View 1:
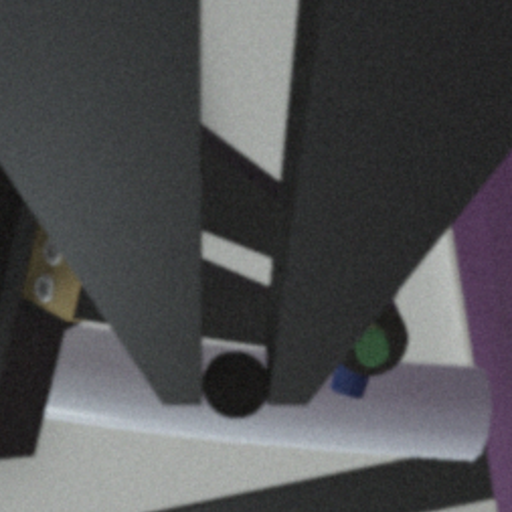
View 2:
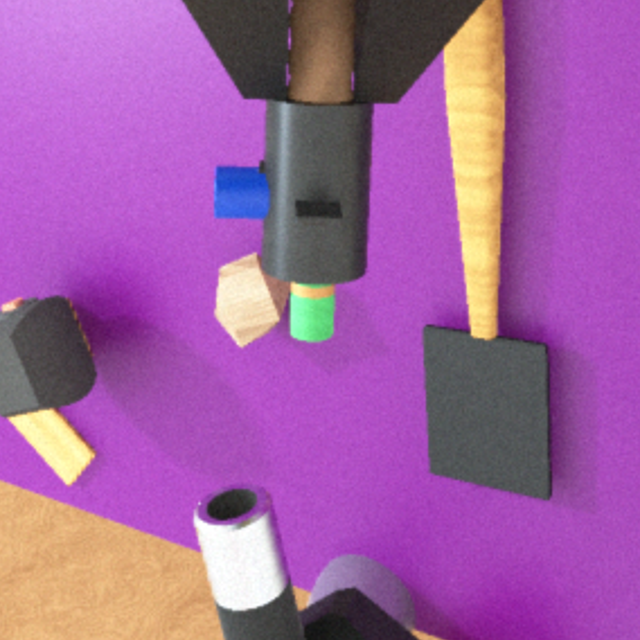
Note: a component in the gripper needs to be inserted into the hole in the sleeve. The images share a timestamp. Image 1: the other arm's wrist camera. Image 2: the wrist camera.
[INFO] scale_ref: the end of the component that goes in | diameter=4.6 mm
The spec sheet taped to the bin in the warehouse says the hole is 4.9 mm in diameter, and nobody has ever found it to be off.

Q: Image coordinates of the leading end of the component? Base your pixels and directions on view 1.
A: [373, 350]
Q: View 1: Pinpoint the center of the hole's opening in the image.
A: [230, 379]
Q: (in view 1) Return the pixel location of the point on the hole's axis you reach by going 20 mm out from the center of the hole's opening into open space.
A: [227, 375]
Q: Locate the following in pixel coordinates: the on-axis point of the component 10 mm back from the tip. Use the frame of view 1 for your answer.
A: [369, 336]
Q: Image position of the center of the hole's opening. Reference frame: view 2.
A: [231, 504]
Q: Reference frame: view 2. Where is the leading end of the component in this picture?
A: [311, 333]
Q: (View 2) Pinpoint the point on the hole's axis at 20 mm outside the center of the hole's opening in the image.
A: [182, 305]
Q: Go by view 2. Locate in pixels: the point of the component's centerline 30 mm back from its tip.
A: [321, 54]
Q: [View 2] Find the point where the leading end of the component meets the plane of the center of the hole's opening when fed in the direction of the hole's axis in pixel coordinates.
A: [324, 391]
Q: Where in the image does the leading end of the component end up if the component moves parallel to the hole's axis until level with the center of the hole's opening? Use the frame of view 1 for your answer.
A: [381, 350]
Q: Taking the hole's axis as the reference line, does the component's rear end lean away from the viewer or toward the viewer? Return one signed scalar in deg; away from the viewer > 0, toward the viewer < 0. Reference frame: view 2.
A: +1
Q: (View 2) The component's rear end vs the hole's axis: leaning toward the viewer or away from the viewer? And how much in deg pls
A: Away, 1°
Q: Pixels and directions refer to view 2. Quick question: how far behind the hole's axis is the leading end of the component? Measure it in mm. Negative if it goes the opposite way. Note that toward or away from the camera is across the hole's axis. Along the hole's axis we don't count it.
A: +17
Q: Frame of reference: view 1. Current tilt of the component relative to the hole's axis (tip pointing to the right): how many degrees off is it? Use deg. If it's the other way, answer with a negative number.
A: -6
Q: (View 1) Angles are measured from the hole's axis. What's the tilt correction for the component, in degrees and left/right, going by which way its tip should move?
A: 6° right
